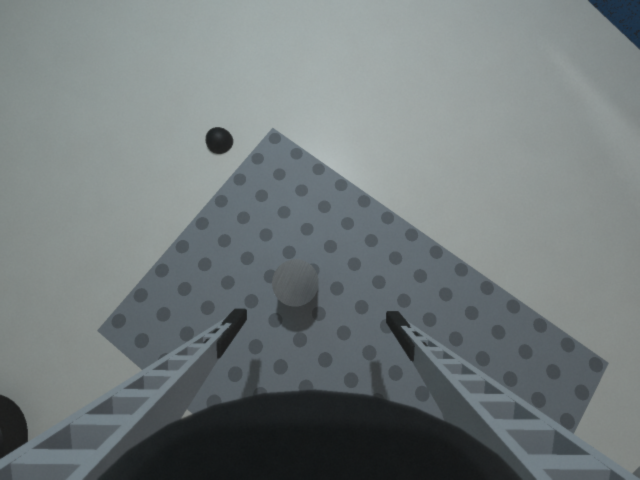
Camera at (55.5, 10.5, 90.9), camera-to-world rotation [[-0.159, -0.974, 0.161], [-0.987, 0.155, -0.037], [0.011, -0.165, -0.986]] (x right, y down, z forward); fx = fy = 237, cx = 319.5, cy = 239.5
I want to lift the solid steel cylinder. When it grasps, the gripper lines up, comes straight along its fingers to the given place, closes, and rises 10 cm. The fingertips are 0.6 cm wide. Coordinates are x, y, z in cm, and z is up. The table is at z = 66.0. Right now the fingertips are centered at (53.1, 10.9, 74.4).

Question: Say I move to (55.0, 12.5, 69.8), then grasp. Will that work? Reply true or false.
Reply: true
